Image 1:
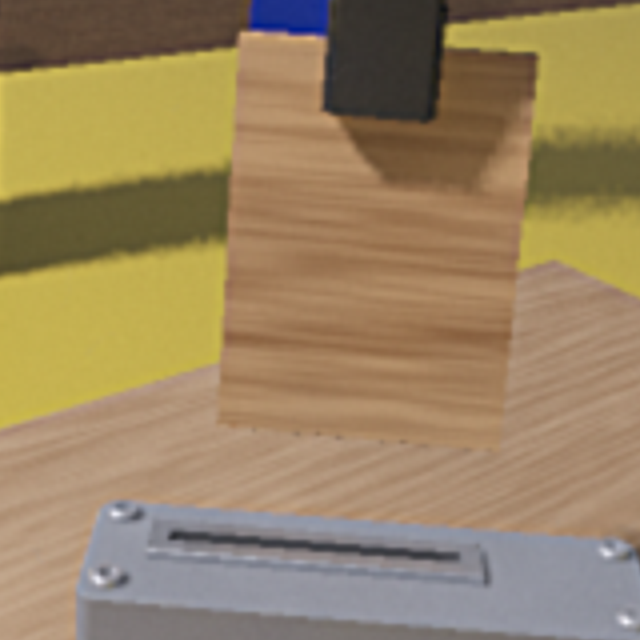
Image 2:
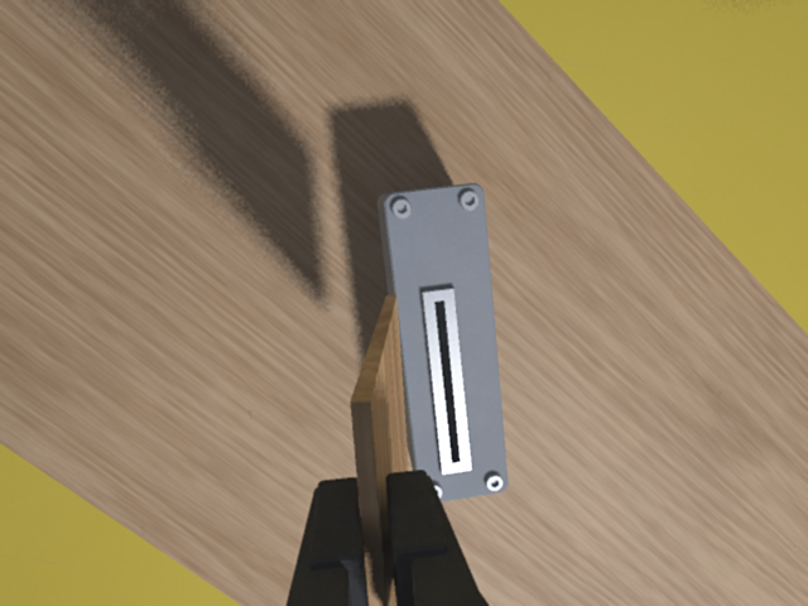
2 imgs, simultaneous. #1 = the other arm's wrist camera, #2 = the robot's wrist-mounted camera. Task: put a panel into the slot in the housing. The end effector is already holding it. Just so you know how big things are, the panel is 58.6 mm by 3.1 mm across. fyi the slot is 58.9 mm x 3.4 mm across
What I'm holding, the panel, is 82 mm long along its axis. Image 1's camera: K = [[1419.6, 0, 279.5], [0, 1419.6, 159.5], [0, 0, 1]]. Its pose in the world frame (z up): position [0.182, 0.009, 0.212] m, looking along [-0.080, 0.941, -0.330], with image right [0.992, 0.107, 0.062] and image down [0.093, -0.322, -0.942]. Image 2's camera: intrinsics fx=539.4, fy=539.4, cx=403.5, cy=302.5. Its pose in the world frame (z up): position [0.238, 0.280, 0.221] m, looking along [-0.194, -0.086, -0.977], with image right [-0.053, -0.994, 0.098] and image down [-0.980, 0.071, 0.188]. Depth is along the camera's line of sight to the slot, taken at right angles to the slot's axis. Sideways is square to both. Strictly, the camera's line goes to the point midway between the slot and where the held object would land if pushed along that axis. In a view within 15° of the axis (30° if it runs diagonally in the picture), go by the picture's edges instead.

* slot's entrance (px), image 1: (316, 546)
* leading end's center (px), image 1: (357, 436)
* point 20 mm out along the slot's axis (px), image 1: (323, 459)
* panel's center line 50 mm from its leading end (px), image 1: (375, 202)
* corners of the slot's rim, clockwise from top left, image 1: (170, 529), (462, 553), (464, 563), (168, 539)
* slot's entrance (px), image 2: (448, 384)
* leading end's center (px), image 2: (398, 387)
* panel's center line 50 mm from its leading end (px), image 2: (387, 470)
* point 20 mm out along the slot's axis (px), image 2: (459, 406)
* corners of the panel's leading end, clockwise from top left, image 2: (386, 295), (396, 294), (408, 473), (399, 473)
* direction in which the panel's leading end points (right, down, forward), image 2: [0.04, -0.21, 0.98]
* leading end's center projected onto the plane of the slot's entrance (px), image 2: (394, 372)
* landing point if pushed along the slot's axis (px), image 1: (351, 499)
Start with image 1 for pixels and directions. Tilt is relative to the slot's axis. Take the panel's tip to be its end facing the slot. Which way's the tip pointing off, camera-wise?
Toward the camera.
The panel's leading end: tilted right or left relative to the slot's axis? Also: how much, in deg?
right, 0.6°
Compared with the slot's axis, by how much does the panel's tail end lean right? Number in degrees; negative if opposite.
-0.6
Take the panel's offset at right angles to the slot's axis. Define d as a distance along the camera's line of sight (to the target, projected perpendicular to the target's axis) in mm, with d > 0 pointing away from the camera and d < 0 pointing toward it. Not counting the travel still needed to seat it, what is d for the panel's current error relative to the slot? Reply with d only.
18.1
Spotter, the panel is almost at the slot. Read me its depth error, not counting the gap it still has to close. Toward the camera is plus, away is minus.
-18.1 mm
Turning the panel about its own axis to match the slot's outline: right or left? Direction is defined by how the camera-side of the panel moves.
right
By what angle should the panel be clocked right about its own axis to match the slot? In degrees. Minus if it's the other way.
2.9
